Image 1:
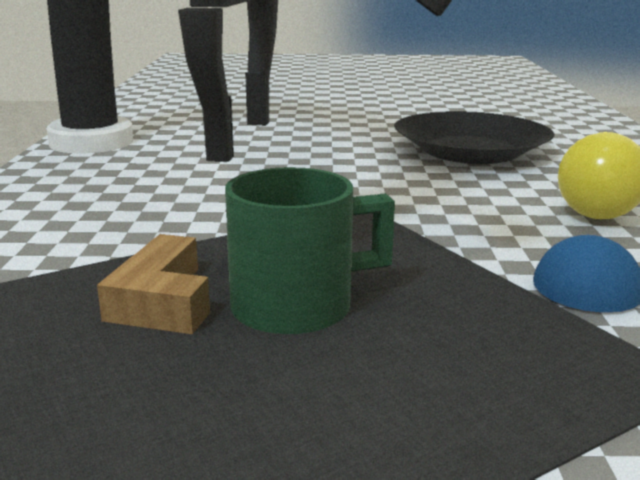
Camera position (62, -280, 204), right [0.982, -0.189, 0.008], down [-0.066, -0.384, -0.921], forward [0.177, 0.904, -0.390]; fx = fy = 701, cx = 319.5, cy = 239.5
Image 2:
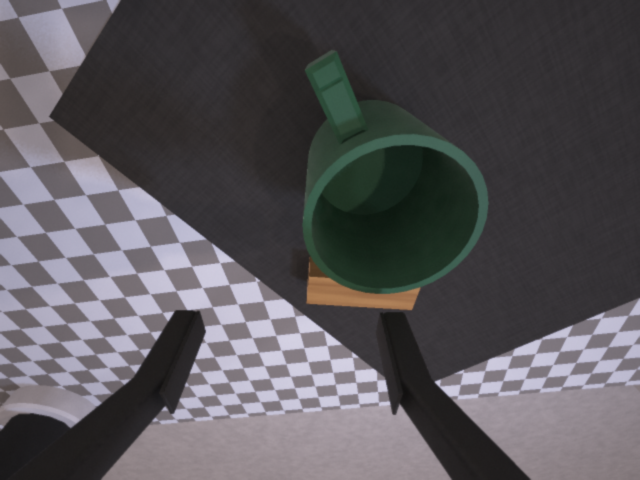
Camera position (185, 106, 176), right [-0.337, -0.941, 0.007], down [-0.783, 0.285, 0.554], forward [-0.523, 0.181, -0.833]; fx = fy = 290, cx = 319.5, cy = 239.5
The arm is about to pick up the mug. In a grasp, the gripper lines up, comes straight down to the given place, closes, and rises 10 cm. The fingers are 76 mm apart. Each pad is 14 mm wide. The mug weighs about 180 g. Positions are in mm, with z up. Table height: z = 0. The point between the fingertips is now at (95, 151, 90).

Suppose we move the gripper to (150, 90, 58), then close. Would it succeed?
Yes

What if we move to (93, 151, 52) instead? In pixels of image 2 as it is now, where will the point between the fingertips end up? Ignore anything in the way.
(297, 268)

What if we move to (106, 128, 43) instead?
(328, 230)

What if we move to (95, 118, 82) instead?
(362, 288)
